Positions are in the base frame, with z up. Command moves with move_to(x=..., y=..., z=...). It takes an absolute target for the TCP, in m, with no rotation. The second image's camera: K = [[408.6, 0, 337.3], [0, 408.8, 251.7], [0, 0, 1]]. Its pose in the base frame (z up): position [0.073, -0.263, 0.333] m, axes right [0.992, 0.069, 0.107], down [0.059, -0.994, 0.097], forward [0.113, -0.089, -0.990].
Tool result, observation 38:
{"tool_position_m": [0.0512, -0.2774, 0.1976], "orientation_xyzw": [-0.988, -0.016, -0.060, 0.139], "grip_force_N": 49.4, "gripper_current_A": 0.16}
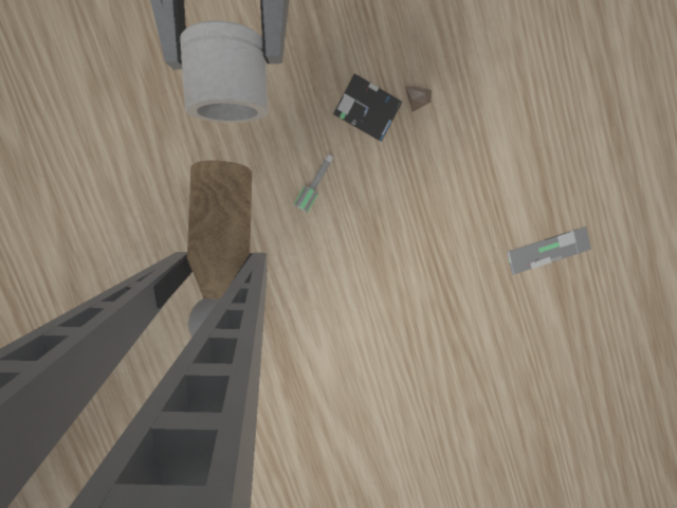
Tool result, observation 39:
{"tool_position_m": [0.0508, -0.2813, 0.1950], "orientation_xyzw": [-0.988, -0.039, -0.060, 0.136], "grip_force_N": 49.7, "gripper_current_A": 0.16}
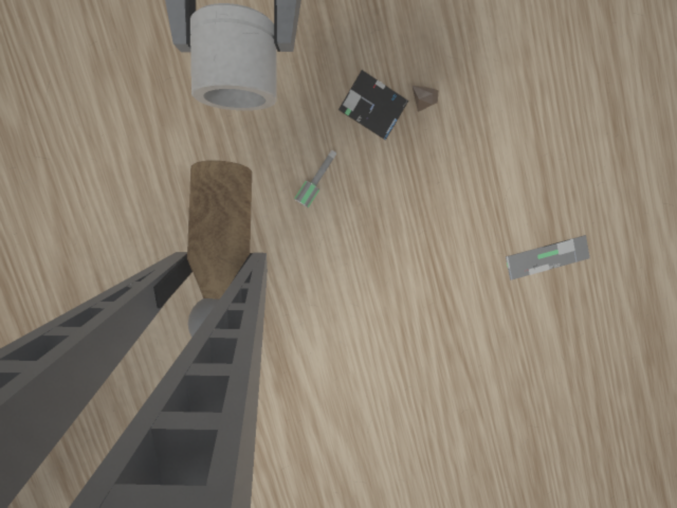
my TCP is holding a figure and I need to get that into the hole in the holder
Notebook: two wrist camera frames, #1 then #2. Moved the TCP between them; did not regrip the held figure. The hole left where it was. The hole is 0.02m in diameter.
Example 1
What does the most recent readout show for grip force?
49.7 N
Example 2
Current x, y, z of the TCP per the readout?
[0.0508, -0.2813, 0.1950]
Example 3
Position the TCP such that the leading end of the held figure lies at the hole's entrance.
move_to(x=0.0538, y=-0.2582, z=0.1937)
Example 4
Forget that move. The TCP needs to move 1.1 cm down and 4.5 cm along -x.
move_to(x=0.0058, y=-0.2813, z=0.1840)
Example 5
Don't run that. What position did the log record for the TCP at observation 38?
[0.0512, -0.2774, 0.1976]
